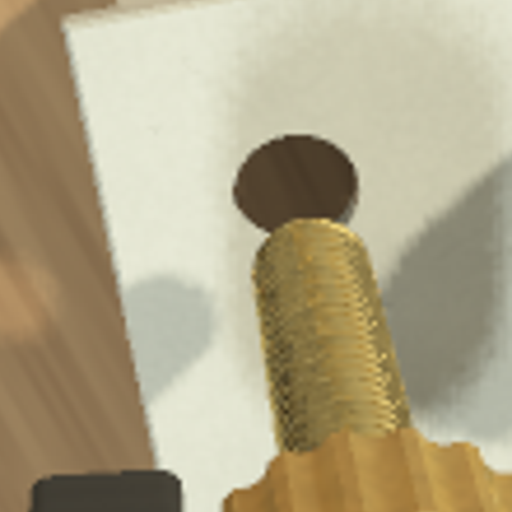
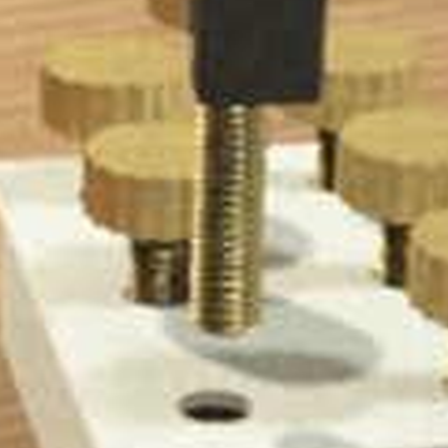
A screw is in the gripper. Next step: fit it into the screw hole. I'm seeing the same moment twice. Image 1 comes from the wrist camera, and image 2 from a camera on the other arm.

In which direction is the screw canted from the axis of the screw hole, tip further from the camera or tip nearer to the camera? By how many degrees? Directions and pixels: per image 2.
0 degrees
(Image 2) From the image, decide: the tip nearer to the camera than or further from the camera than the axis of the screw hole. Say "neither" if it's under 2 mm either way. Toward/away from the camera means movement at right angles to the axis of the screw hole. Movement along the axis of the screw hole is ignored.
neither
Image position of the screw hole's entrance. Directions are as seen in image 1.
(296, 192)
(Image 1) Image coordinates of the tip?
(310, 270)
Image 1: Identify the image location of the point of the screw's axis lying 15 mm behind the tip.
(333, 383)
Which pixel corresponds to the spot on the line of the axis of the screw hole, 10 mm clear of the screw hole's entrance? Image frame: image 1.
(309, 256)
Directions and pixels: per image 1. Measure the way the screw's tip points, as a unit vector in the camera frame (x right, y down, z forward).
[-0.03, -0.38, 0.92]
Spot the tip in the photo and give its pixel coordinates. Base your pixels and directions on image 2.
(225, 323)
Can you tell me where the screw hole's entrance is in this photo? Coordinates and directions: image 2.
(215, 406)
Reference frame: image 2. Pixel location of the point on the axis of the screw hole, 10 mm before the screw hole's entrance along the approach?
(218, 326)
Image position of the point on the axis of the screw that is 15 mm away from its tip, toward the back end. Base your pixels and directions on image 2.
(230, 198)
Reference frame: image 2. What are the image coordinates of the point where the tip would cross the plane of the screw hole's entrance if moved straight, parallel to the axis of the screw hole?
(223, 406)
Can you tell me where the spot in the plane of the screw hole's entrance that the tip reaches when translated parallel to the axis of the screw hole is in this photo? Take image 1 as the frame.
(297, 204)
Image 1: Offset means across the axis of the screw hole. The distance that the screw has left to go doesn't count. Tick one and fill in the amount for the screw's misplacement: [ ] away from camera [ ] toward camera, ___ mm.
Away from camera, 1 mm
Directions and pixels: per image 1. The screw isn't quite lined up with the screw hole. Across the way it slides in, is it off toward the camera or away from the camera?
away
